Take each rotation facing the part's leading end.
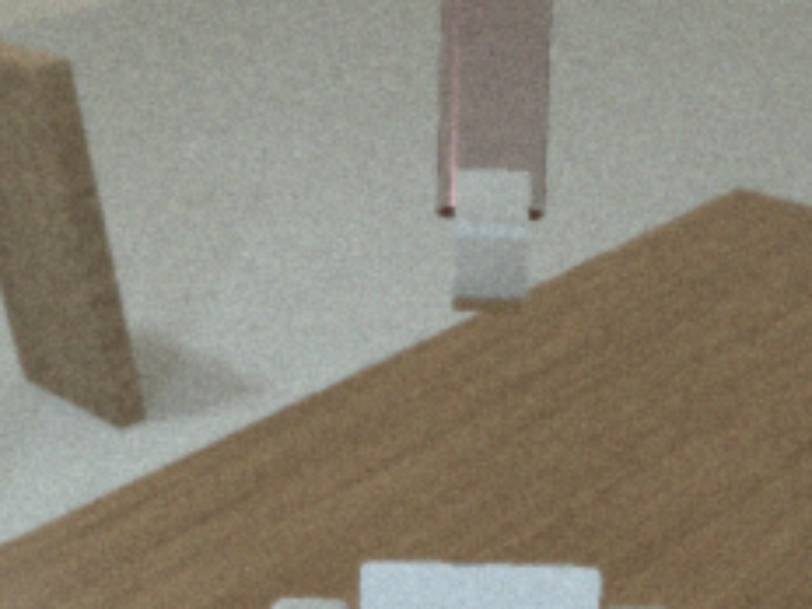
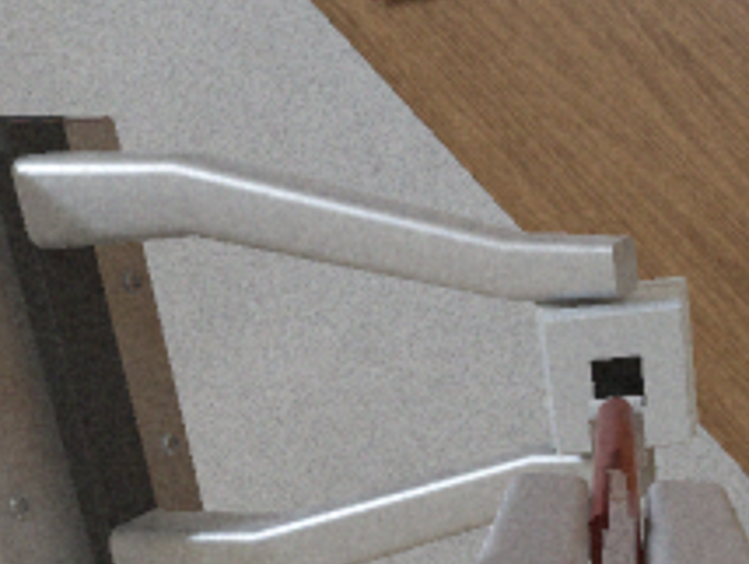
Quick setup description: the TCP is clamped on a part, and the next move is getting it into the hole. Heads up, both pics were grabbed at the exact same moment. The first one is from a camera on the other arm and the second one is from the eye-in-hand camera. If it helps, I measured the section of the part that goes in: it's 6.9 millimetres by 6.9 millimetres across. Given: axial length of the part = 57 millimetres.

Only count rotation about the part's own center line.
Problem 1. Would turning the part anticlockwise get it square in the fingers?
Yes

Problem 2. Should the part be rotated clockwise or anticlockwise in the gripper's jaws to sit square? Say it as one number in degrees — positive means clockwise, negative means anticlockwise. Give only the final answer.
-9
